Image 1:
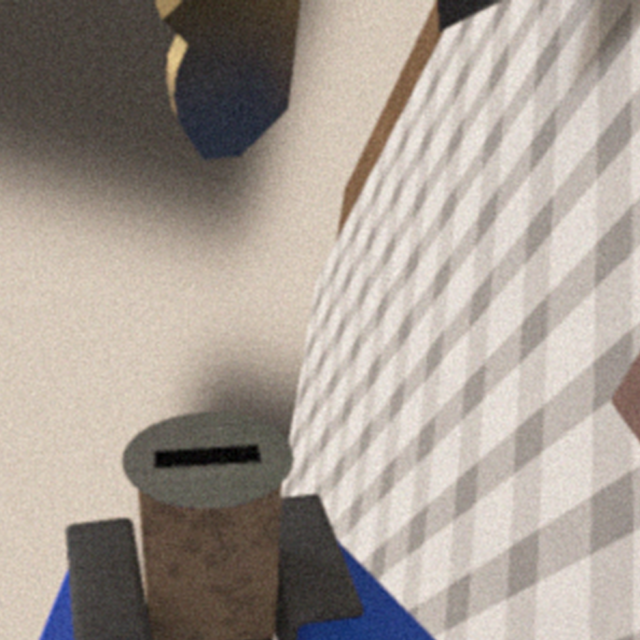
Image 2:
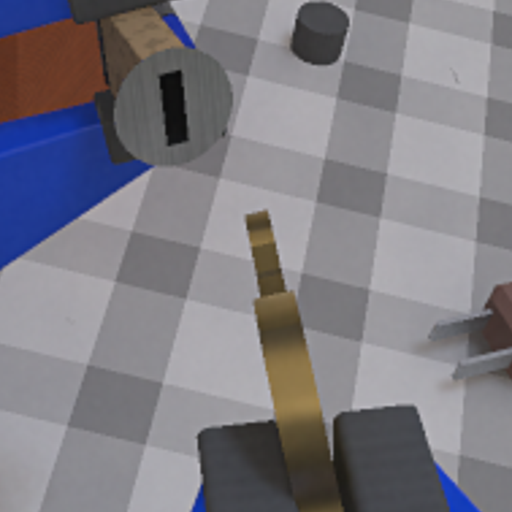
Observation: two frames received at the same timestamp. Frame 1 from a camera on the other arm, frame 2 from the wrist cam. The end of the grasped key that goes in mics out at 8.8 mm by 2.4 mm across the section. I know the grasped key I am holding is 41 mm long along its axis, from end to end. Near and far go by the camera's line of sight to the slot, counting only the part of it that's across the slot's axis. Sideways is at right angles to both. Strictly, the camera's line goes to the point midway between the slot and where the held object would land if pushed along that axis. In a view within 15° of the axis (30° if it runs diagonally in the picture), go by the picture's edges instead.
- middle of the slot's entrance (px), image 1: (207, 456)
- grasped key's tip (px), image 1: (217, 149)
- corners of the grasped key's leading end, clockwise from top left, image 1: (195, 142), (232, 138), (240, 156), (202, 160)
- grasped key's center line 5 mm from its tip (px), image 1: (221, 76)
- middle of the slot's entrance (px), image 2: (174, 108)
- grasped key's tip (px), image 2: (258, 222)
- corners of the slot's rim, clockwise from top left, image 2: (158, 74), (181, 69), (188, 141), (167, 146)
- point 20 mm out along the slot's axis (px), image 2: (234, 189)
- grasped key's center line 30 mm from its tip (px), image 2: (302, 426)
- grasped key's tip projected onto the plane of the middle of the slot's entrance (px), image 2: (179, 116)
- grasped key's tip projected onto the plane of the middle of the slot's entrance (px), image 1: (220, 452)
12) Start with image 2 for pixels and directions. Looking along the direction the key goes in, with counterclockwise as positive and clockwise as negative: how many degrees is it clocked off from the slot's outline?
8.0°
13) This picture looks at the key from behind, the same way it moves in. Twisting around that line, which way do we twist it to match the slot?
Clockwise.
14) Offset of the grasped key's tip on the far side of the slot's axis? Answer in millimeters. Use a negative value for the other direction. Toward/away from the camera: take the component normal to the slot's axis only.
1
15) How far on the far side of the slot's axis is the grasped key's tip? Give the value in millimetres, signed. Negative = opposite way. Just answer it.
1
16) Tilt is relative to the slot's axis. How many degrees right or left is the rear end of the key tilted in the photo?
14.0° left.
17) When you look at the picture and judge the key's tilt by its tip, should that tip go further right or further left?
The tip should go further left.
